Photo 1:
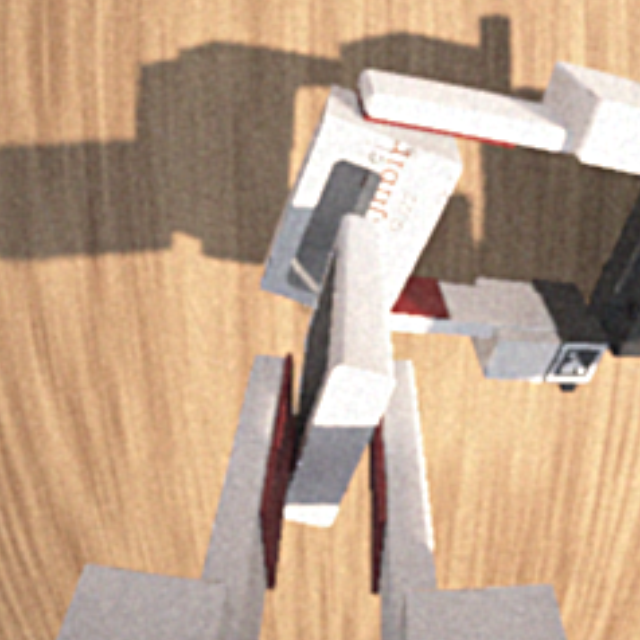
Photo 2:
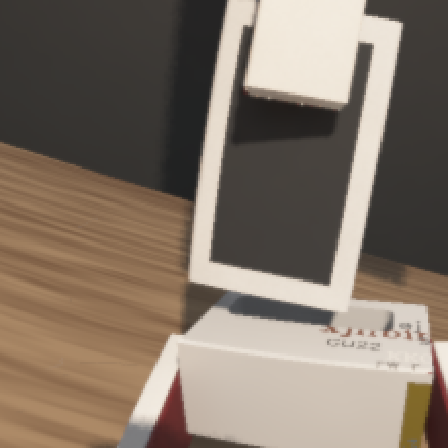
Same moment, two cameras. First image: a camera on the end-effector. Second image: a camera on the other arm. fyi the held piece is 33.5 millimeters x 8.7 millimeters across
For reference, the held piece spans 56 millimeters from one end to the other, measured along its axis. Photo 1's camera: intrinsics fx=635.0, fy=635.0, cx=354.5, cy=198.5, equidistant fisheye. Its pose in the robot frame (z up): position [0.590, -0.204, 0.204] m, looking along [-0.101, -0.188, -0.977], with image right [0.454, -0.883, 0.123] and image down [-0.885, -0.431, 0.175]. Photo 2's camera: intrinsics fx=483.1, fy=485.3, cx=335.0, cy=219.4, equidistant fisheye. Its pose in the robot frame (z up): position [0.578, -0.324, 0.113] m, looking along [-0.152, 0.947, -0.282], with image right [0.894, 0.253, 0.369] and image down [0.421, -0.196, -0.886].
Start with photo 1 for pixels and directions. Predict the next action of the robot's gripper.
Swing the held piece's rear end 7° to the far side, pivoting on its leading end. Twist it 4° clockwise, as seen from its rear end. Move the held piece 3.6 mm left and 9.3 mm to the near side. Then guide it straight in.
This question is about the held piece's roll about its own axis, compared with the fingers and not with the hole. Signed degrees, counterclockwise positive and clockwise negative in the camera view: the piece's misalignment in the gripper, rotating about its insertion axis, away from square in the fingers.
-16°
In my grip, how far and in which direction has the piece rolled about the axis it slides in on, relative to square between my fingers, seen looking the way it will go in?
16° clockwise
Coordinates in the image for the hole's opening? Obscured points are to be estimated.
(331, 232)
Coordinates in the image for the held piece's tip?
(341, 283)
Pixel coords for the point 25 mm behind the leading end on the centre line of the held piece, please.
(338, 343)
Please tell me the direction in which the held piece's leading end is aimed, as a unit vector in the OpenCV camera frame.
[0.01, -0.35, 0.94]
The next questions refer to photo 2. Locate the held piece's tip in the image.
(269, 290)
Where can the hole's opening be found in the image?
(311, 312)
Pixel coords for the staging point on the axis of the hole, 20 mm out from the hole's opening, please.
(314, 224)
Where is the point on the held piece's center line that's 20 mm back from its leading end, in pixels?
(283, 195)
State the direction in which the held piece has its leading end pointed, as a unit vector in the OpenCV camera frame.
[-0.18, 0.96, 0.21]
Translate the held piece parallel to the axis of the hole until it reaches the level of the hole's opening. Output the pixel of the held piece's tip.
(269, 319)
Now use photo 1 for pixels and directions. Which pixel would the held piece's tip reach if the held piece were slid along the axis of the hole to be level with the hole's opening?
(343, 267)
